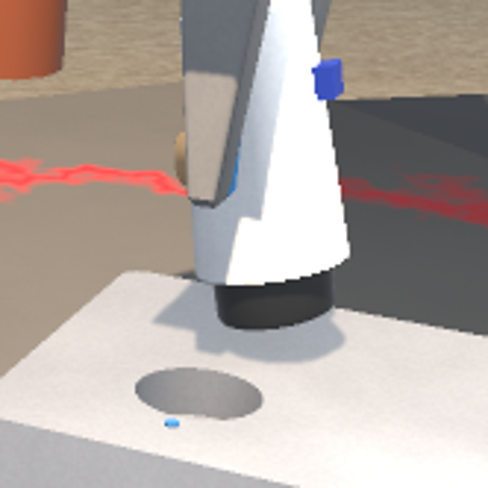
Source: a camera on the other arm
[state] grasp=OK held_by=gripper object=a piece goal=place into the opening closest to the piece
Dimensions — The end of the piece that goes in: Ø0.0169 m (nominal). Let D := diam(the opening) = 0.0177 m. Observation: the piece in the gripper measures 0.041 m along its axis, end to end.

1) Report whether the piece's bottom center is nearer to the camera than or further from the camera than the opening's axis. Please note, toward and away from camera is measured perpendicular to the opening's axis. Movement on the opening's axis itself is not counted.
further
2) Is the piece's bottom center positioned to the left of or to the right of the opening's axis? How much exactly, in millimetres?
9.2 mm right
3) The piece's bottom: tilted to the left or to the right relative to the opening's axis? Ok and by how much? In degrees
14° right
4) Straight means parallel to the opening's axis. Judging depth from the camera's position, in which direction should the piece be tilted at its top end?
Toward the camera's position
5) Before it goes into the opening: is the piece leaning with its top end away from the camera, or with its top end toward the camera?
away
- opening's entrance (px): [198, 393]
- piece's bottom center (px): [276, 311]
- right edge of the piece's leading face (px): [333, 303]
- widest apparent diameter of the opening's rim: 128 px
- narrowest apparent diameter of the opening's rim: 51 px
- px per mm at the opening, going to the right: 7.3
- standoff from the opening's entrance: 5.9 mm
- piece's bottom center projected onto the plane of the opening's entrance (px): [270, 349]
